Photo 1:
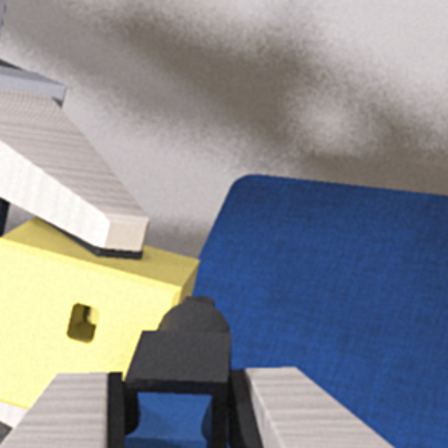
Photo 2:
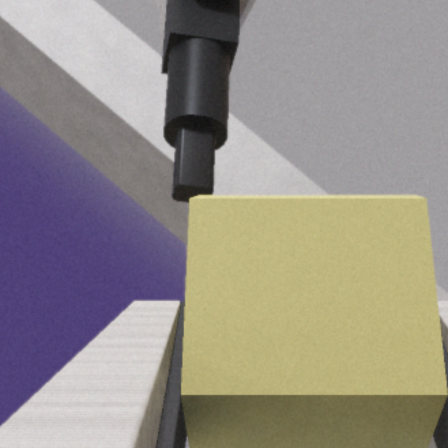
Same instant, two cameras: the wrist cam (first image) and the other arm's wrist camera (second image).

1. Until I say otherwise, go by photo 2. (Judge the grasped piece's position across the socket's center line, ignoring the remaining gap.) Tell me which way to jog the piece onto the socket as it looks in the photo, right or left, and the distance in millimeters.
Right, 10.9 millimeters
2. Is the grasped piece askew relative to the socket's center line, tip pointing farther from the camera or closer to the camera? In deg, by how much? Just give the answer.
closer, 5°
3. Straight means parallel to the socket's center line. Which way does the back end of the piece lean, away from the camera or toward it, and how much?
Away from the camera, 5 degrees.
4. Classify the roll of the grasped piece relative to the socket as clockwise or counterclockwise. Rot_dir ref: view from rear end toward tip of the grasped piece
counterclockwise
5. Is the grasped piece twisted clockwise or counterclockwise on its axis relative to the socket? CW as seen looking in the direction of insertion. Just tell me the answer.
counterclockwise
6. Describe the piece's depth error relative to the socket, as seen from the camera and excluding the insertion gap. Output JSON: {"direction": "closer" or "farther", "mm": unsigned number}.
{"direction": "farther", "mm": 18.9}
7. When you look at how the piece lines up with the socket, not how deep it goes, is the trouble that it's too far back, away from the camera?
Yes
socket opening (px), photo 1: [82, 323]
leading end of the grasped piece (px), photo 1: [198, 316]
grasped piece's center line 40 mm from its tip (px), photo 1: [178, 417]
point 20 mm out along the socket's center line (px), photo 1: [50, 358]
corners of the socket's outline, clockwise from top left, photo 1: [73, 300], [101, 308], [92, 345], [64, 337]
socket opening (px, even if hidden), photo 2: [273, 261]
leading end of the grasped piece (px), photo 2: [192, 194]
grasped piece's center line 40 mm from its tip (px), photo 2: [202, 5]
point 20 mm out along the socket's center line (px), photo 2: [272, 126]
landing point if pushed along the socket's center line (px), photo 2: [187, 326]
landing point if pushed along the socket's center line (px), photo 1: [216, 284]
